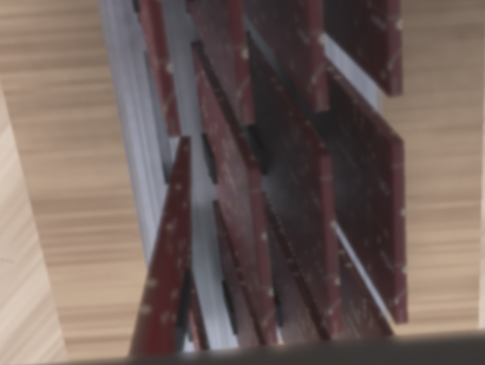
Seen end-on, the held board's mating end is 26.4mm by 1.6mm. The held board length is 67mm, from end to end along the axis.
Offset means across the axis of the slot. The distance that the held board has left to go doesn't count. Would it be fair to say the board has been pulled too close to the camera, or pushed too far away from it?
pushed
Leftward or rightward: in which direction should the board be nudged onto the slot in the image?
Leftward
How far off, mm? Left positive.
-0.6 mm
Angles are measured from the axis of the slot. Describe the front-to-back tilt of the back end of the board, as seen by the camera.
Leaning away from the camera
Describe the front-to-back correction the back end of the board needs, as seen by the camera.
Leaning toward the camera
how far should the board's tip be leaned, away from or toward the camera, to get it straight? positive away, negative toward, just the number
+5°
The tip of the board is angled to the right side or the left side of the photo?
It is angled to the right side.
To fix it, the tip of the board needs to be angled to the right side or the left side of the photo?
It needs to be angled to the left side.
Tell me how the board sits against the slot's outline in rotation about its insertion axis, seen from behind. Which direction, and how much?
Clockwise, 7 degrees
